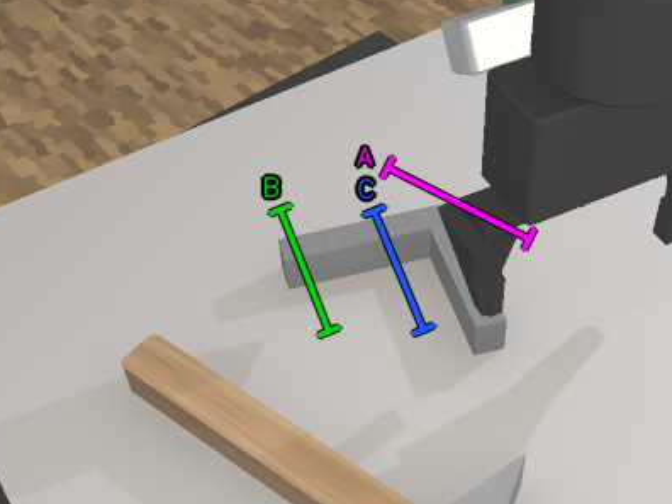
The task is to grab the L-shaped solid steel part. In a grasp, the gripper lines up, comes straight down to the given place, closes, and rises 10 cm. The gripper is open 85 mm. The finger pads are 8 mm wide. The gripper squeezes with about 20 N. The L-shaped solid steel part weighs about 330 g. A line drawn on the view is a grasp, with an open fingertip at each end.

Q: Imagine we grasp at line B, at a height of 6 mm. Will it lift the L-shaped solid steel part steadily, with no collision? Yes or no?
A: Yes
